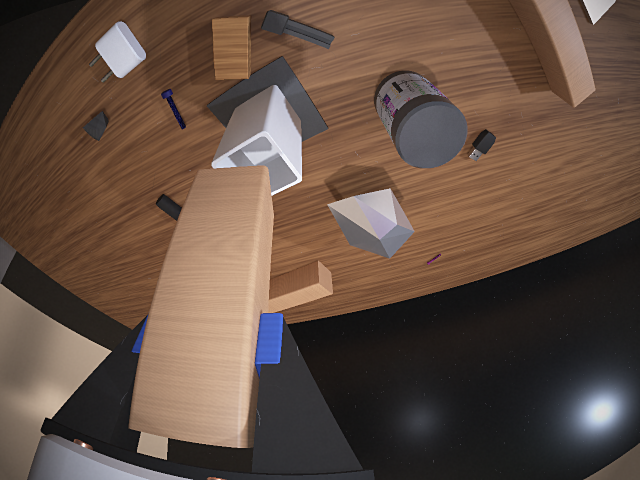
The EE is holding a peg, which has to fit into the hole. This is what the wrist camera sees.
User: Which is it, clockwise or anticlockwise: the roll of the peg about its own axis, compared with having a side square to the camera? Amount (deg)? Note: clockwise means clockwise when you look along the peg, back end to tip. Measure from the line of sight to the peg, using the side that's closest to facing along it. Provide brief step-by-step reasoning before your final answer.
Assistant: Across its tip, its midline runs from [204, 197] to [271, 194]
Square to the camera, that would run from [203, 188] to [270, 203]
So it's rolled about 20° anticlockwise
Answer: 20 deg anticlockwise
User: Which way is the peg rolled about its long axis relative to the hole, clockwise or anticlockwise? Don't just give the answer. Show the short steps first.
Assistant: Across its tip, its midline runs from [204, 197] to [271, 194]
Matched to the hole, that would run from [212, 209] to [264, 180]
So it's rolled about 30° clockwise
Answer: Clockwise
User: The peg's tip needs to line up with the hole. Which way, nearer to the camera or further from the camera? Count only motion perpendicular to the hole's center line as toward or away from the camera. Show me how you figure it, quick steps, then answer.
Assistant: Tip at [236, 195], hole at [256, 171]
Gap along the axis ≈ 25.5 mm
Pushed straight in, it lands at [243, 167]
Its miss has a component of 2.1 px nearer to the camera
Scale that way ≈ 1.34 px/mm
Offset = 2.1 / 1.34 = 1.6 mm
Answer: Further
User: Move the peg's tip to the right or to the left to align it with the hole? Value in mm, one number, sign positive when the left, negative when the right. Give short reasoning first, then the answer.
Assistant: Tip at [236, 195], hole at [256, 171]
Gap along the axis ≈ 25.5 mm
Pushed straight in, it lands at [243, 167]
Its miss has a component of 13.8 px to the left
Scale that way ≈ 1.67 px/mm
Offset = 13.8 / 1.67 = 8.3 mm
Answer: -8.3
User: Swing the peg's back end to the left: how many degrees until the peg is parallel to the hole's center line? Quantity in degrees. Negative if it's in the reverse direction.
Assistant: 0
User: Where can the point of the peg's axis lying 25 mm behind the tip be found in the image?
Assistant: [229, 231]
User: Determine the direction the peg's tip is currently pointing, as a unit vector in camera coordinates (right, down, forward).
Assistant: [-0.04, -0.77, 0.64]
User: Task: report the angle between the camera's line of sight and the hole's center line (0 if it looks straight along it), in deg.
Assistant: 37
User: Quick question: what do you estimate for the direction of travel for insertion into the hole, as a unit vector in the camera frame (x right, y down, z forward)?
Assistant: [-0.04, -0.77, 0.64]
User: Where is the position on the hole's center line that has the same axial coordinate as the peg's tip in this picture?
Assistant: [251, 200]
